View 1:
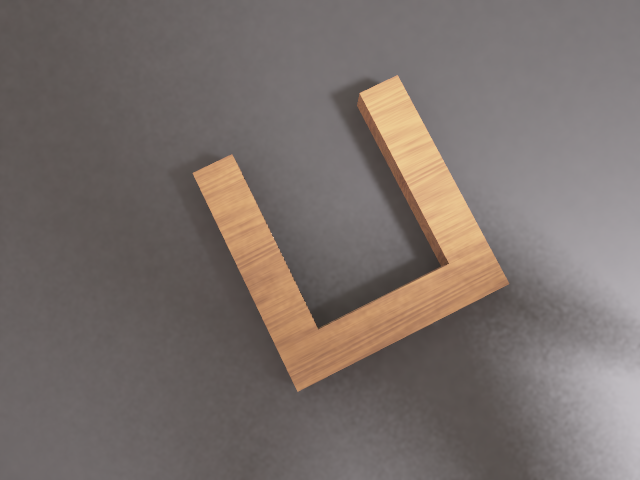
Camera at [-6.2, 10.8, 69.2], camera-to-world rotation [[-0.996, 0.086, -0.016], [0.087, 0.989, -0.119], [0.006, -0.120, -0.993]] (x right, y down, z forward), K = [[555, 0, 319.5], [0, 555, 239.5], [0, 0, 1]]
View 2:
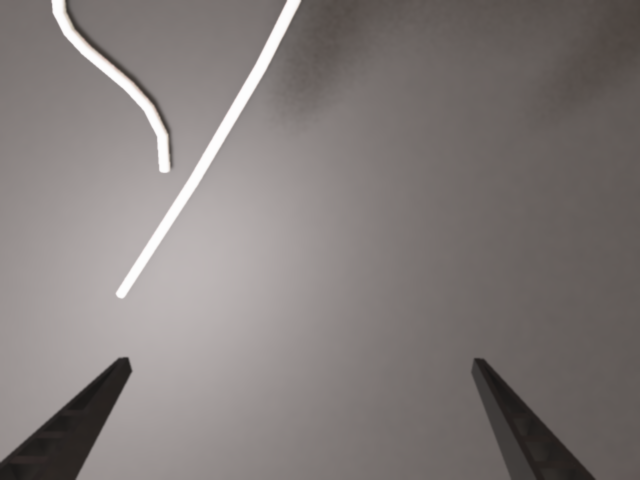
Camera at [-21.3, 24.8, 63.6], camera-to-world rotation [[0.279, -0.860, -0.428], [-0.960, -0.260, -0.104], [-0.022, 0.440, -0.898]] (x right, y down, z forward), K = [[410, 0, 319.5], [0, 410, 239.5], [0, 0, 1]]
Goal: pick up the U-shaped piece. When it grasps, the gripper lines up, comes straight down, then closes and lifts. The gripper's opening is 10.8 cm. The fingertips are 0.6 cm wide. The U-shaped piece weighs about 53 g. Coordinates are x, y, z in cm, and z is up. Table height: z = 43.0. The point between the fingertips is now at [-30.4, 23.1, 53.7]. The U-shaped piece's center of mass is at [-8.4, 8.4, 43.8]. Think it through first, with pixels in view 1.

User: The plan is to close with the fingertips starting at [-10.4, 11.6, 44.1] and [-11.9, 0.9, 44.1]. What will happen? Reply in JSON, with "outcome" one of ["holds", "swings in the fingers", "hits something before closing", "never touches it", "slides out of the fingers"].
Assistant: Open fingertips: [410, 315] and [417, 85]
Their height above the table: 1.1 cm
Way in: a finger hits the U-shaped piece at [419, 315].
Answer: {"outcome": "hits something before closing"}
